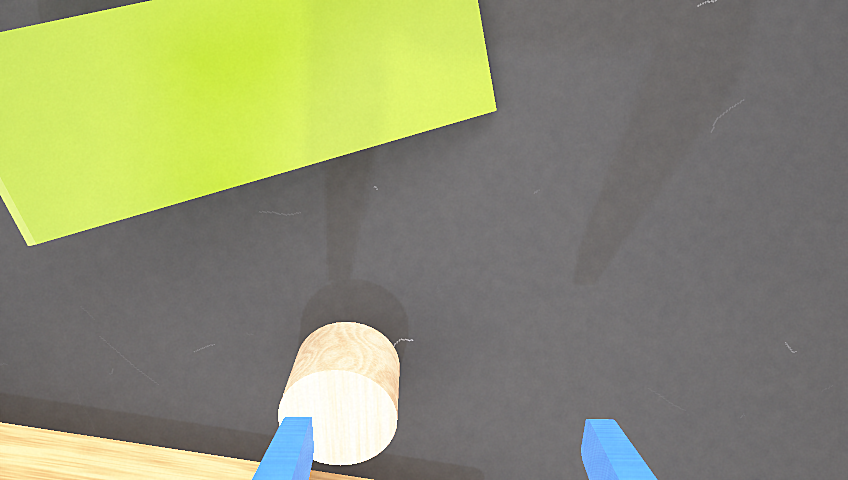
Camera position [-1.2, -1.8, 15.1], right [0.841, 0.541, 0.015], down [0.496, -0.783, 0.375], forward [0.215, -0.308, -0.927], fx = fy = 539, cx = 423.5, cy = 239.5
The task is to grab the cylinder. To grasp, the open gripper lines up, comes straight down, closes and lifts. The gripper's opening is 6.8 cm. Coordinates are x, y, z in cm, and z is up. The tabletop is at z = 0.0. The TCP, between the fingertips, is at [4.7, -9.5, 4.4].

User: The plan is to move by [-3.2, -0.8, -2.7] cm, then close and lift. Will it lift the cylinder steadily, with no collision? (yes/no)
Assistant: no

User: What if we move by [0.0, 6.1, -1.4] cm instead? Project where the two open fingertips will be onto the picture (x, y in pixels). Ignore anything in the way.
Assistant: [445, 219] and [726, 224]

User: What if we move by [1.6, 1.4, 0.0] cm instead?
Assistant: [396, 422] and [667, 424]

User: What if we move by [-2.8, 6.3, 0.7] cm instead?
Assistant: [337, 173] and [689, 180]
